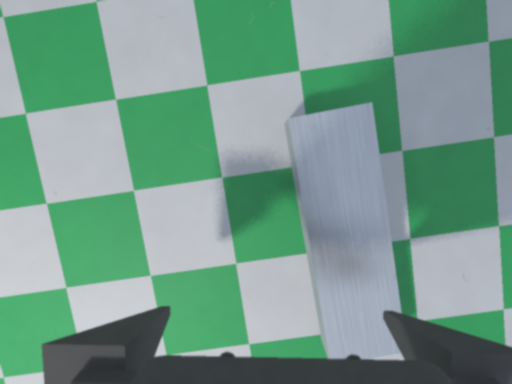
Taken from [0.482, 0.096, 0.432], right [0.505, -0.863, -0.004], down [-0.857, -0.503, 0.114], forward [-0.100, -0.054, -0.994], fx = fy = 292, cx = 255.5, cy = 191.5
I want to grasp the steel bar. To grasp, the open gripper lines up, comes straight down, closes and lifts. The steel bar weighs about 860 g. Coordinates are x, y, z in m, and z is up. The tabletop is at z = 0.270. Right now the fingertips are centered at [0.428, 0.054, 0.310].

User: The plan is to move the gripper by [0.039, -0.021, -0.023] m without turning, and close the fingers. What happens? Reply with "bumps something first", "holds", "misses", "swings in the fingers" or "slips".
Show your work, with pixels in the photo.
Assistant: Open fingertips: [256, 243] and [440, 246]
Their height above the table: 0.017 m
Way in: clear.
The fingers overlap it by 0.005 m from their tips.
Width at the pads: 0.041 m
Once gripped, the pads press on it about 10° from head-on.
Weight: about 860 g
Center of mass: [343, 235], 0.004 m horizontally from the middle of where it's gripped
The pads can hold that.
Answer: holds

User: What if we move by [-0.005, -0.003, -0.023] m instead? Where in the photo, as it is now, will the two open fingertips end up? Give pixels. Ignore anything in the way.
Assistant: [183, 298] and [363, 301]

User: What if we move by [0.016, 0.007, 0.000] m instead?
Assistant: [173, 272] and [389, 276]
